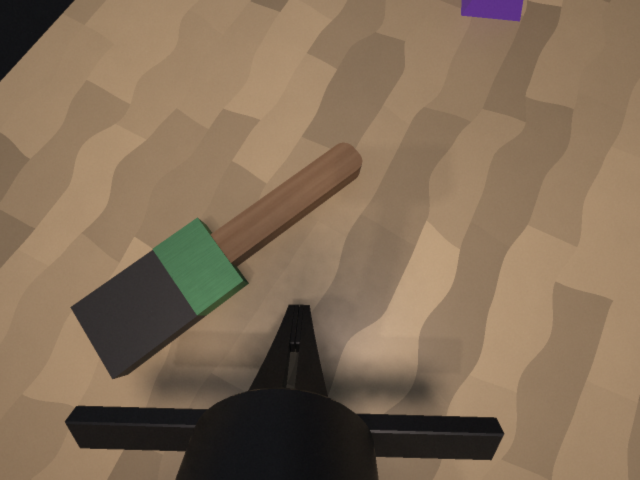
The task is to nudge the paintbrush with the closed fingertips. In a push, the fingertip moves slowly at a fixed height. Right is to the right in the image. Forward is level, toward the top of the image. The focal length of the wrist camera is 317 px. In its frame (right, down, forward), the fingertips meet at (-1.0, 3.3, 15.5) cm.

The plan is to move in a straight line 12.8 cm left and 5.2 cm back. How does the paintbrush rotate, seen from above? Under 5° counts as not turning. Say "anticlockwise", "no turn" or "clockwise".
no turn

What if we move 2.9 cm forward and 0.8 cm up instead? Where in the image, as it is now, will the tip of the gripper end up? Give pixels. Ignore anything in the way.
(299, 246)

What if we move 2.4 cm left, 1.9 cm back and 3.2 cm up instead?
(229, 358)

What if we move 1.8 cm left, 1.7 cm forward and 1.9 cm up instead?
(256, 268)
